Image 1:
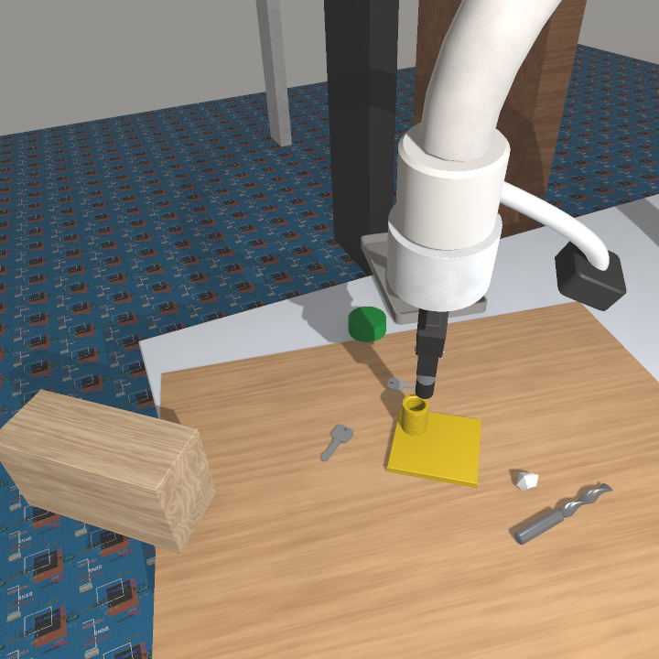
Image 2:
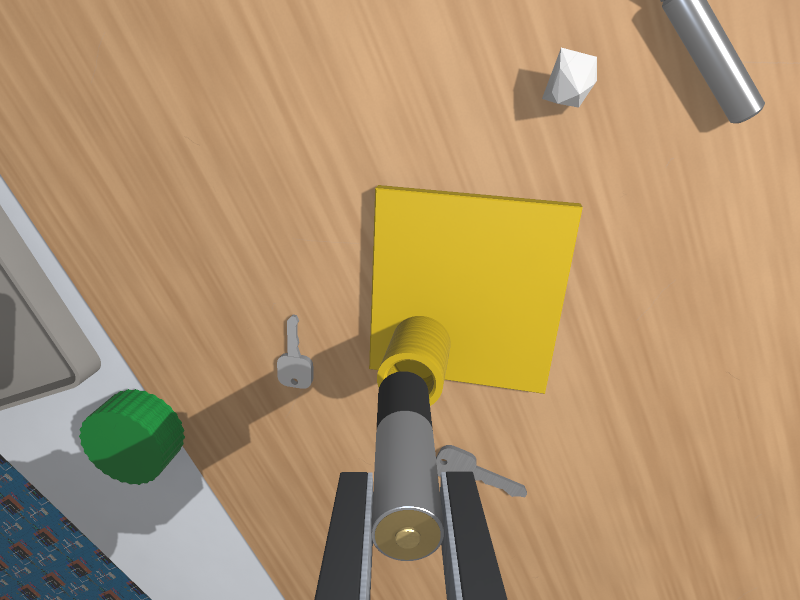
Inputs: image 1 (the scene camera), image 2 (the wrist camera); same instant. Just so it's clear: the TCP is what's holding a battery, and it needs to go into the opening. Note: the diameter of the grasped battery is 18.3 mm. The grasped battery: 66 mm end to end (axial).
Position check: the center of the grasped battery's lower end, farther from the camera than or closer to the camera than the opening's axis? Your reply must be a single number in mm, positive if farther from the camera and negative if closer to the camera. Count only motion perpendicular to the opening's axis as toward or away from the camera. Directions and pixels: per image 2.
-7.6

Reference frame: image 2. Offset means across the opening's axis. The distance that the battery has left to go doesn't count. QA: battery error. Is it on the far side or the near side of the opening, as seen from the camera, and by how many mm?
Near side, 7.6 mm

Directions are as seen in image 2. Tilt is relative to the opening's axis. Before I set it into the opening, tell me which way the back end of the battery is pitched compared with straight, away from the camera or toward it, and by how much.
Toward the camera by 4°

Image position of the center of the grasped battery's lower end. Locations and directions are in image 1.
[424, 391]

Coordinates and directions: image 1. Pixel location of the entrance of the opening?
[415, 403]

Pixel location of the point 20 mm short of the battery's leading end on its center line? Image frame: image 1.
[425, 380]

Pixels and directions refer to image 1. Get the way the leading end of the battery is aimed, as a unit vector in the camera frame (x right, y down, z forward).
[0.06, 0.65, 0.76]

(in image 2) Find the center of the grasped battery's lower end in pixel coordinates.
[403, 392]

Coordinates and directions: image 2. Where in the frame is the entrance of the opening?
[409, 382]

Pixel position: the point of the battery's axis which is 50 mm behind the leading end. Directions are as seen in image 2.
[406, 491]

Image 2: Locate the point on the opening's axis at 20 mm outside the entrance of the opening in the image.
[401, 411]

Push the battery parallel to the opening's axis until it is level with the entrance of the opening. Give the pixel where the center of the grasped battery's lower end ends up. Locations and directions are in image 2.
[411, 366]

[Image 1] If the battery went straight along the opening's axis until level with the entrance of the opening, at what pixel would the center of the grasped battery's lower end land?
[423, 404]

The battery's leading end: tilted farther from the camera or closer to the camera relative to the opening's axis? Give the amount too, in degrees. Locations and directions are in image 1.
Farther, 11°

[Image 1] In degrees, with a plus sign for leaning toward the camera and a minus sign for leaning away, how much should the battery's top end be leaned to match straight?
-11°
